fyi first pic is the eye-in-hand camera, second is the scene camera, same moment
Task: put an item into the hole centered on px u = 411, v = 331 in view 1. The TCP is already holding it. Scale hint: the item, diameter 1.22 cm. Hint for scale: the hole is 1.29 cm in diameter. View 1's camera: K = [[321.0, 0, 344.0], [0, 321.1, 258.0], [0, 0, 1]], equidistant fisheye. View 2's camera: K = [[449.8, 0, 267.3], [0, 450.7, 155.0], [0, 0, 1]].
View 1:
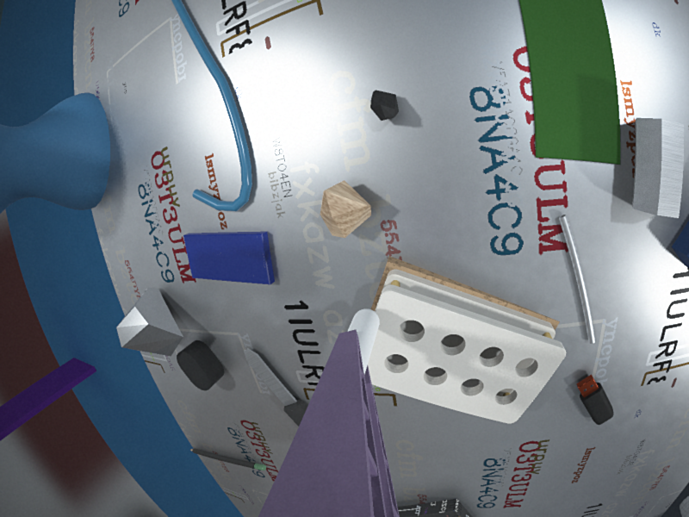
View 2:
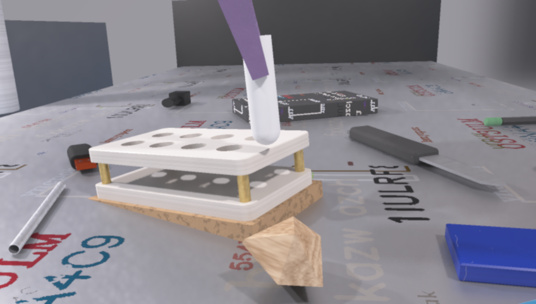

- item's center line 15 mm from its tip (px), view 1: (362,332)
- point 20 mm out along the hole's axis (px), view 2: (224,104)
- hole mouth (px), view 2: (229,147)
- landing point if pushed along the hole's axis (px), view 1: (369,312)
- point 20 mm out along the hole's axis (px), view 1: (408,355)
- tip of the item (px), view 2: (267,144)
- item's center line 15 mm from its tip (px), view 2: (263,109)
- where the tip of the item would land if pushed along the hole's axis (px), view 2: (268,151)

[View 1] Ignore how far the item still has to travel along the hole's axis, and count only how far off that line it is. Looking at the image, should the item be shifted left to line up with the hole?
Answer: No

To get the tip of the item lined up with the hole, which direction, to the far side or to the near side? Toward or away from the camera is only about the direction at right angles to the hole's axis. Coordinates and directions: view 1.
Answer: far side
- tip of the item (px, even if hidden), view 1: (368,315)

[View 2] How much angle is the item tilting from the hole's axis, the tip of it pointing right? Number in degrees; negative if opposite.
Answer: 1
